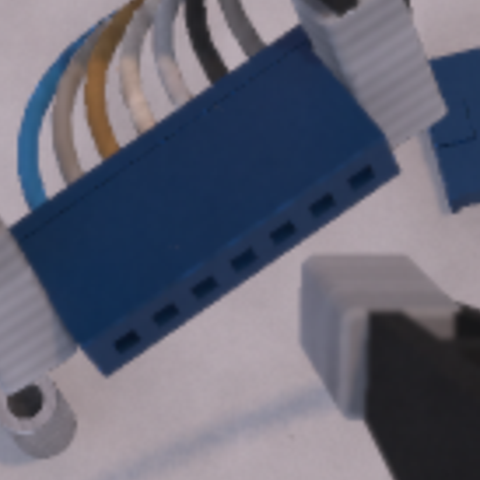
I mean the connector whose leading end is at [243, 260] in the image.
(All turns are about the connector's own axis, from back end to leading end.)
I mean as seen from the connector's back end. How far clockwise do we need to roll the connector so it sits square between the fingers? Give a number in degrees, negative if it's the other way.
-6
